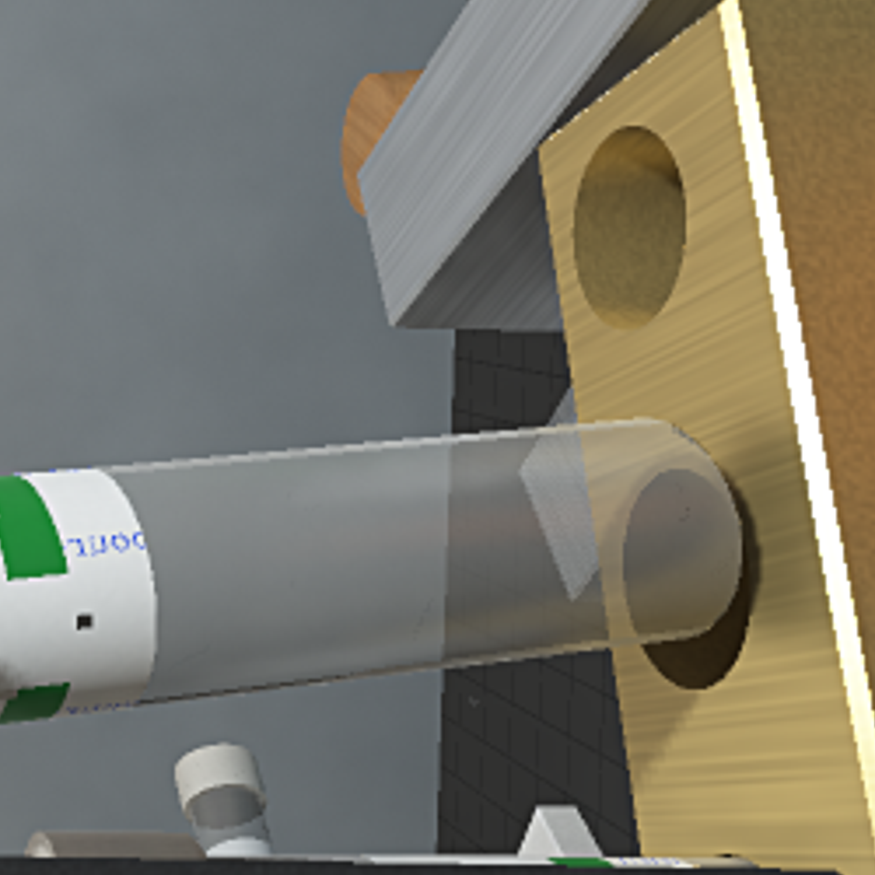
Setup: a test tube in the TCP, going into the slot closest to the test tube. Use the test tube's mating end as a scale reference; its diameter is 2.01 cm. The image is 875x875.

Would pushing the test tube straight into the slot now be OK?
Not yet. Swing the test tube's rear end 6 degrees toward the top of the picture and 10 degrees to the far side, pivoting on its leading end. Shift the test tube 5 mm toward the bottom of the picture and 5 mm to the far side. Then guide it straight in.
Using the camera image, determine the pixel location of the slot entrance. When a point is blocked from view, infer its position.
(682, 578)
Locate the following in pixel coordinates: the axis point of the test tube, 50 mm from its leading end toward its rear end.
(166, 580)
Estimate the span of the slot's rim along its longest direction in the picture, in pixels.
222 px
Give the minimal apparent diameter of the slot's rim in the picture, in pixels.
126 px
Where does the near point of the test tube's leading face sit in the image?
(740, 524)
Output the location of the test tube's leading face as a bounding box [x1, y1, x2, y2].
[596, 429, 742, 626]
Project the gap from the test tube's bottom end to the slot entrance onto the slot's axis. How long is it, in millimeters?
4 mm
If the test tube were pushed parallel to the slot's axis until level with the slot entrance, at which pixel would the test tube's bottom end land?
(710, 527)
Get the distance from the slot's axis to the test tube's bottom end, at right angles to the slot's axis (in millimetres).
7 mm
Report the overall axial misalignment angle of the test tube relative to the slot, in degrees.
11 degrees
